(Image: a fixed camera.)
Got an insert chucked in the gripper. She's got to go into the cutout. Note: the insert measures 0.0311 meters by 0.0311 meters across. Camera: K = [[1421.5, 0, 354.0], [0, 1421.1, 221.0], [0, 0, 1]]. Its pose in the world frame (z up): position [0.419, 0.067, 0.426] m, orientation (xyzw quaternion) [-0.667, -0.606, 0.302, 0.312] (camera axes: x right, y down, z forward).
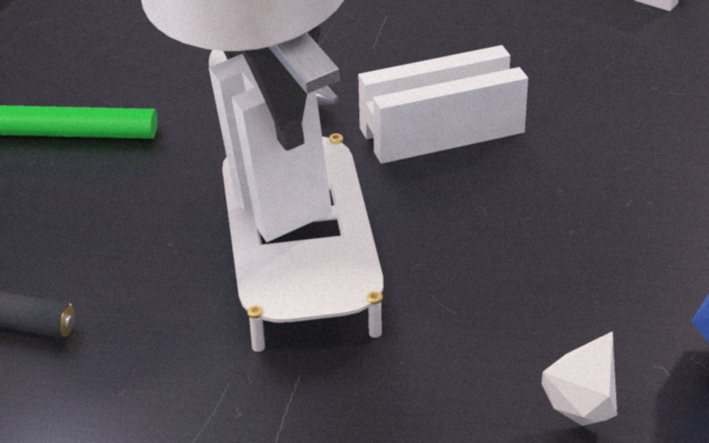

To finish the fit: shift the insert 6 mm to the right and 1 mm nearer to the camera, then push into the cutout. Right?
Not yet. Swing the insert's top 4 degrees to the right and 8 degrees further from the camera, pivoting on its tip. Roll it 20 degrees clockwise, as seen from its top. Then make that move, and slide it straight in.
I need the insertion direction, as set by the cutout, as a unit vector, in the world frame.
[0.00, 0.00, -1.00]
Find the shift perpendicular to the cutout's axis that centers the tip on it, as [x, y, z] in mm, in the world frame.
[1.3, 5.6, 0.0]
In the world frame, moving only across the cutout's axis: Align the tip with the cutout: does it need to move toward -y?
No
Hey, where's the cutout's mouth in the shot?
(296, 214)
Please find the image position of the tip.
(283, 205)
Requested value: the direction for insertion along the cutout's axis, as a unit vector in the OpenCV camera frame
[0.02, 0.78, 0.62]
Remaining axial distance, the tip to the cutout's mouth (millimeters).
4 mm
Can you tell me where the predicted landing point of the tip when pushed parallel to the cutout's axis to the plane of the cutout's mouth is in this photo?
(283, 213)
